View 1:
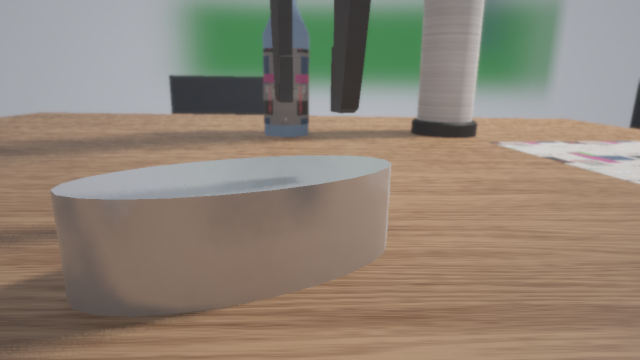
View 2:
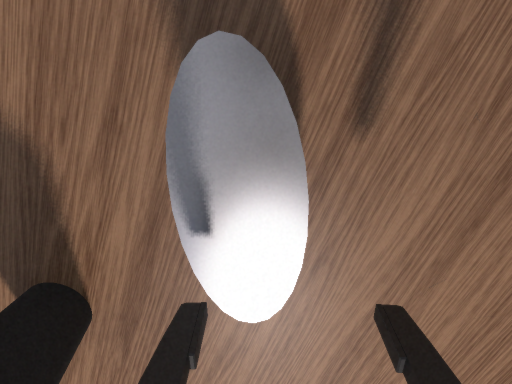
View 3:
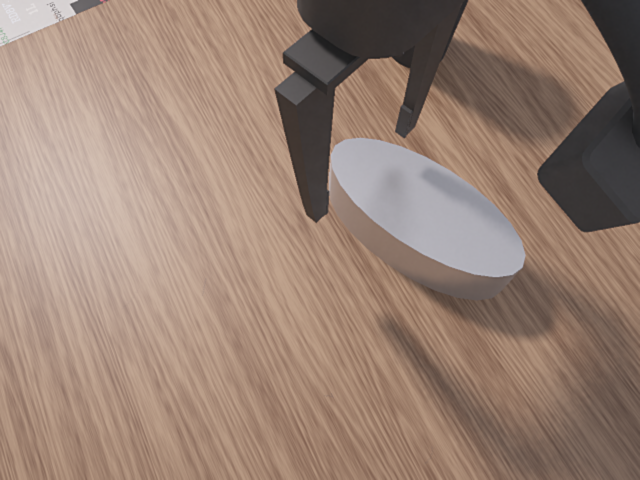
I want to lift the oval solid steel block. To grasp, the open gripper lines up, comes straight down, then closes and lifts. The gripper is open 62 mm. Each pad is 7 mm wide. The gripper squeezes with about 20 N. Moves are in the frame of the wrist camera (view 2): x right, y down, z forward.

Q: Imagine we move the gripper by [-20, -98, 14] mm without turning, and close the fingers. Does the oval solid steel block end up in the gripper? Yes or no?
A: No
